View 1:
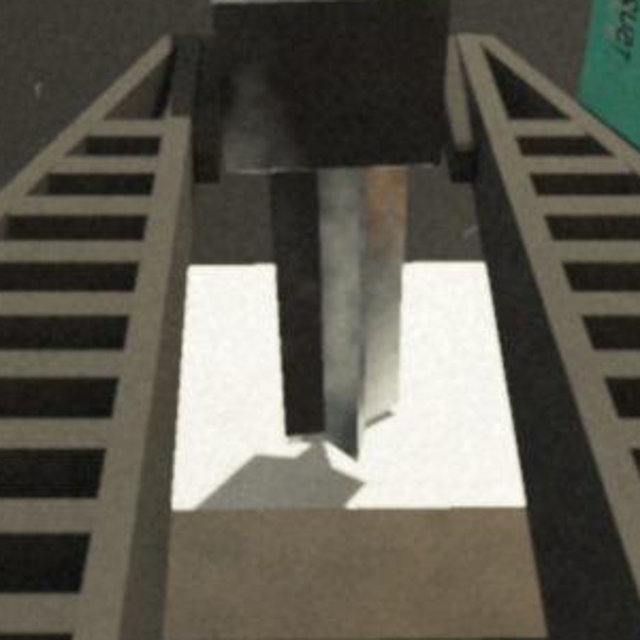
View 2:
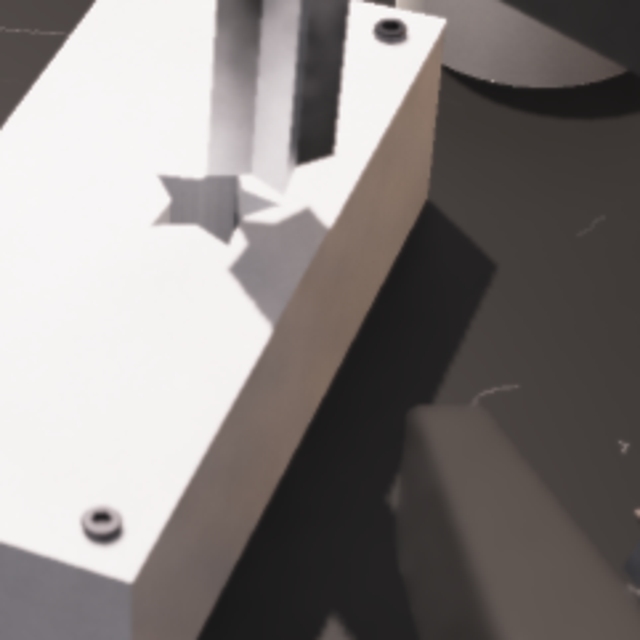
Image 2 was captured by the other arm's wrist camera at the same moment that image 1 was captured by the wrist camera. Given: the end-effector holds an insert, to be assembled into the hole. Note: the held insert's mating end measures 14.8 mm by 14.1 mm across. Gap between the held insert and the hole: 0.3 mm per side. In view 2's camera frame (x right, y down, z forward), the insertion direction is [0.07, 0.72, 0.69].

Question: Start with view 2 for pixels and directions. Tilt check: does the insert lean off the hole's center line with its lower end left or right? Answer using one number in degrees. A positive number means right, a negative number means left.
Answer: -1
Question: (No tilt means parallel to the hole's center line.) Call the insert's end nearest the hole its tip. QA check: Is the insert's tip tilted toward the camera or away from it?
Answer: The tip is tilted 2° away from the camera.
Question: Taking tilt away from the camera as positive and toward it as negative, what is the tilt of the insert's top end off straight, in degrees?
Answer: -2°
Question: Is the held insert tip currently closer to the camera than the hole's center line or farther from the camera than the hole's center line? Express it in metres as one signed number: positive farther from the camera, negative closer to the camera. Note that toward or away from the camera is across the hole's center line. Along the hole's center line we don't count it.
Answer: -0.0025
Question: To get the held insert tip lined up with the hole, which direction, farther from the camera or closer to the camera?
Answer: farther
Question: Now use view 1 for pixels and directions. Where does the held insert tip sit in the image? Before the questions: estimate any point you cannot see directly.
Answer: x=335, y=405
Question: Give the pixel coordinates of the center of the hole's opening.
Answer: x=335, y=414
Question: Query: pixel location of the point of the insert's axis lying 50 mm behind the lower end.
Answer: x=329, y=72
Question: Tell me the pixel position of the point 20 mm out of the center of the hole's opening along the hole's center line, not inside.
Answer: x=336, y=304
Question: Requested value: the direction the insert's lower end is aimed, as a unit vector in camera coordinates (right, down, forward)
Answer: [0.04, 0.79, 0.61]
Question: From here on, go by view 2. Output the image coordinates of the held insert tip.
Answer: x=265, y=152
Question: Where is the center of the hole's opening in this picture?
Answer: x=210, y=202
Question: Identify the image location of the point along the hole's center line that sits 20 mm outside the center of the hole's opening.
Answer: x=213, y=61
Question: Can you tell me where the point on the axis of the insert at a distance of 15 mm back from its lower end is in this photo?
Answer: x=273, y=45
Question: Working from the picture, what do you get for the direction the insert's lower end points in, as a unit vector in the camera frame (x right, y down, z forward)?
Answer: [0.05, 0.70, 0.71]
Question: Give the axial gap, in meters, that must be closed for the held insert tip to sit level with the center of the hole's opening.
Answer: 0.0094 m
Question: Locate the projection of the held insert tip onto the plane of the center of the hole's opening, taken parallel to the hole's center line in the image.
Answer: x=262, y=216
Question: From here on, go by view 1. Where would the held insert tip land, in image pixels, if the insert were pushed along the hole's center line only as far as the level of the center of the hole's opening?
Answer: x=334, y=455
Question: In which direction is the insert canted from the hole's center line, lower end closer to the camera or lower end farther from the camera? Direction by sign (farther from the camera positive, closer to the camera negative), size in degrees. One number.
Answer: 2
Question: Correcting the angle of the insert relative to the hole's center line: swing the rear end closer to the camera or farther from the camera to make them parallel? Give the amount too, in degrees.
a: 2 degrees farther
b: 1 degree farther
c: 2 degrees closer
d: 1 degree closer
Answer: a
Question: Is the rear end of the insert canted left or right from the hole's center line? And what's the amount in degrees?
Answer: left, 1 degree
